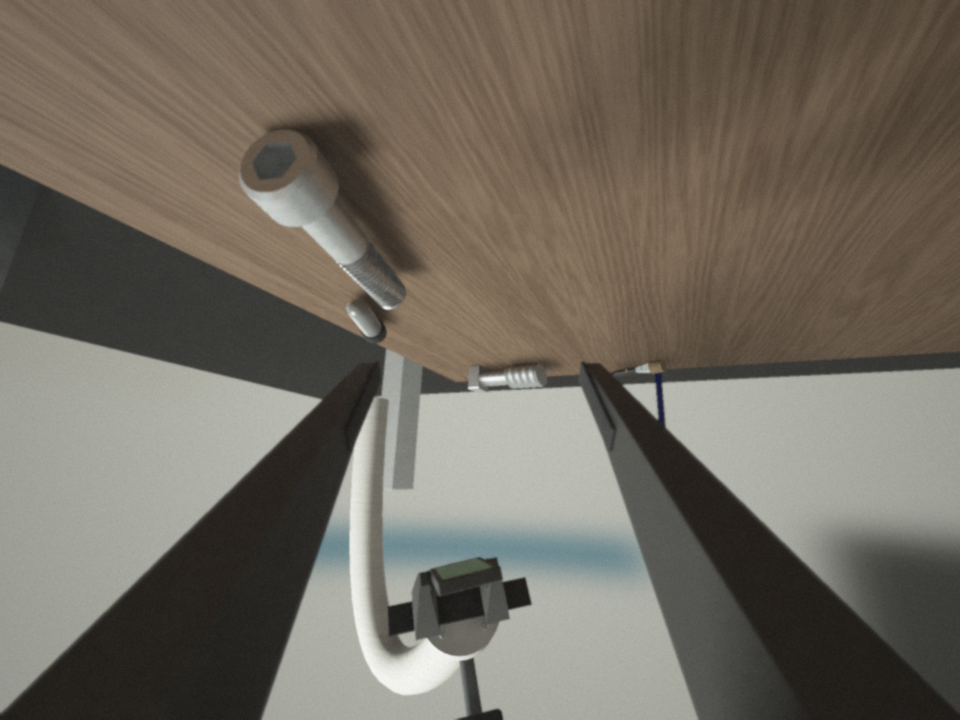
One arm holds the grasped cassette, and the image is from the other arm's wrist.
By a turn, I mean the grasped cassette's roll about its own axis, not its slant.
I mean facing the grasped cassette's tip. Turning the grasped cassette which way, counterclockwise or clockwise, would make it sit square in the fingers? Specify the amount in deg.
2° clockwise
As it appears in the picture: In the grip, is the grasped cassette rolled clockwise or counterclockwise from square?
counterclockwise
